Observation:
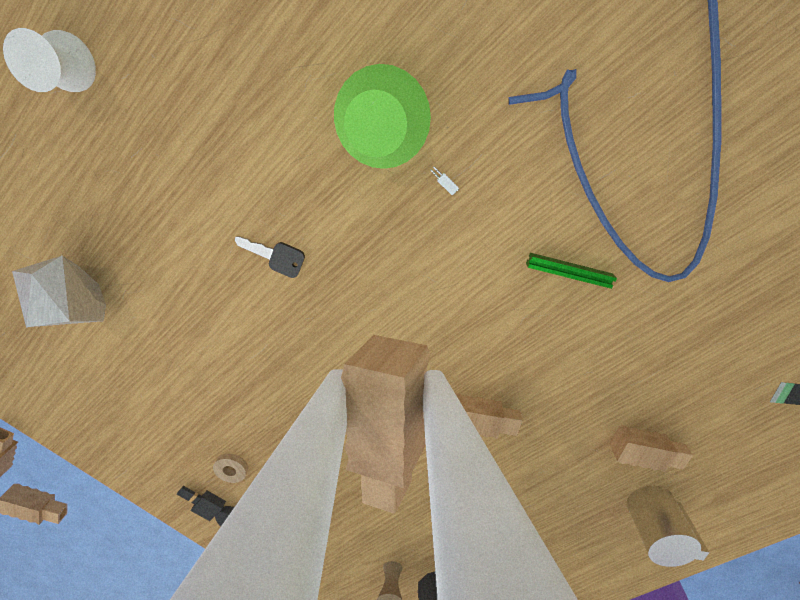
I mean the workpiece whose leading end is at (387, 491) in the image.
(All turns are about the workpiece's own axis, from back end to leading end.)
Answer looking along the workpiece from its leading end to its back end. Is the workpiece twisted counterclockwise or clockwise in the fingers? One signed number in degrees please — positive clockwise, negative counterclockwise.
-22

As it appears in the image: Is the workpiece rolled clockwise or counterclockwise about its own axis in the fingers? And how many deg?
clockwise, 22 deg

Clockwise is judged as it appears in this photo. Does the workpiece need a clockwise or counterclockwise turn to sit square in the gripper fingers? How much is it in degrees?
counterclockwise, 22 deg

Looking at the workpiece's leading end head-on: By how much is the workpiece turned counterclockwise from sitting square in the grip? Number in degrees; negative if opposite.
22
